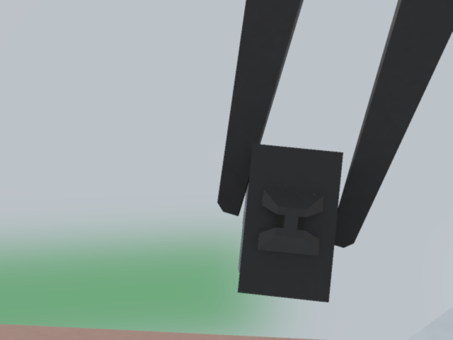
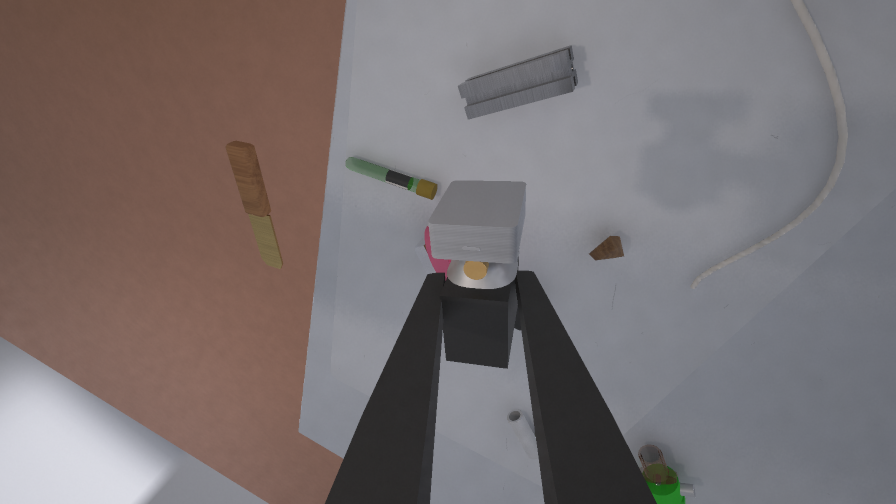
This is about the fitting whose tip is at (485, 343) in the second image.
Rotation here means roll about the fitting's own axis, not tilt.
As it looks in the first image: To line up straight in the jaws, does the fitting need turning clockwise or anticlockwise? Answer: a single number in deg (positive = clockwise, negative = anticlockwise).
11
